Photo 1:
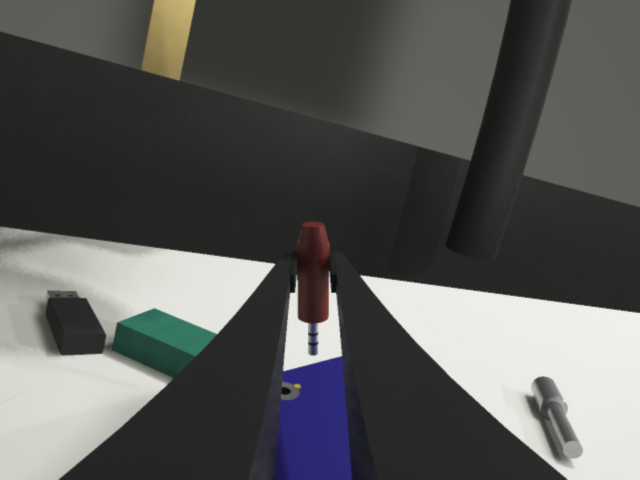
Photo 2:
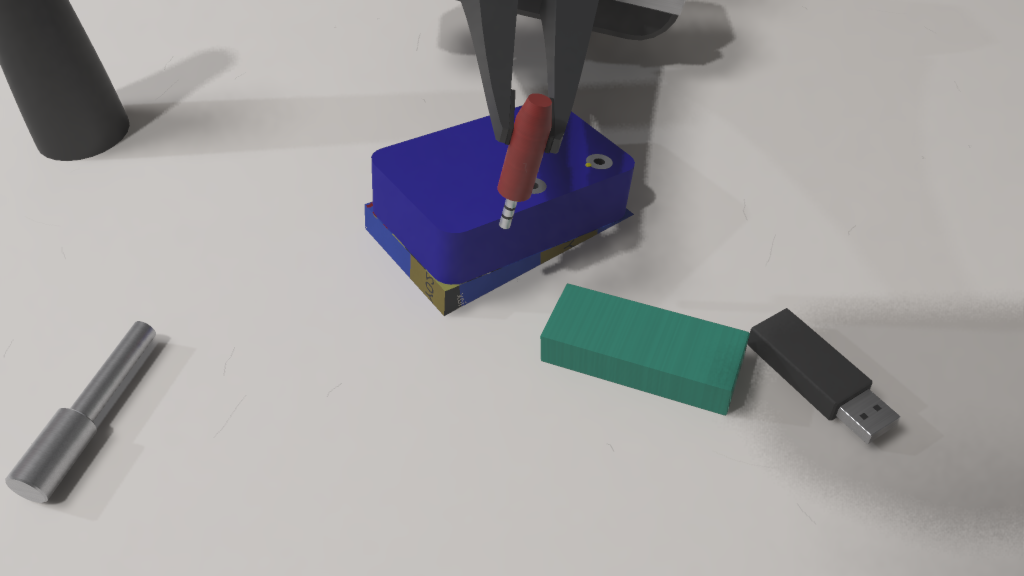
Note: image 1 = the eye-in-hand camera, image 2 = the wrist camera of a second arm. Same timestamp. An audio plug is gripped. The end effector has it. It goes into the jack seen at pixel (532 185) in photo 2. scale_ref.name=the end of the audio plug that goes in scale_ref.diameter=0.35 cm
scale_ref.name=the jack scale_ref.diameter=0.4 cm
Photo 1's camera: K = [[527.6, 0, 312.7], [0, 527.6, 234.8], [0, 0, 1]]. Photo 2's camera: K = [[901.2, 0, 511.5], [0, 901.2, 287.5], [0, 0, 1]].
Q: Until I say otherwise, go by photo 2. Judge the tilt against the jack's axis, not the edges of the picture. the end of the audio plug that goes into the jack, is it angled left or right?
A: left

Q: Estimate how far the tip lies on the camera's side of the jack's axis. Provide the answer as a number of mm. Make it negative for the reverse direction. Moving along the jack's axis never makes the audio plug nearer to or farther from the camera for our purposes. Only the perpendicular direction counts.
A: 24

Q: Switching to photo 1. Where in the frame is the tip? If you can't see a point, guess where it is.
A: (313, 354)

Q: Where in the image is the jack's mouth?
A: (284, 390)

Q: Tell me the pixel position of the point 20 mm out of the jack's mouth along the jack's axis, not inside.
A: (293, 330)

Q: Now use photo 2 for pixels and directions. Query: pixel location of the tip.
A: (504, 226)

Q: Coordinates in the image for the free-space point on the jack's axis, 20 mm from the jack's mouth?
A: (538, 133)

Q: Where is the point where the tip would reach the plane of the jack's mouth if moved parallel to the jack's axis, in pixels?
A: (504, 227)

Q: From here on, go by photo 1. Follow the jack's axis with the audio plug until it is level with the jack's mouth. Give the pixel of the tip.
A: (313, 355)
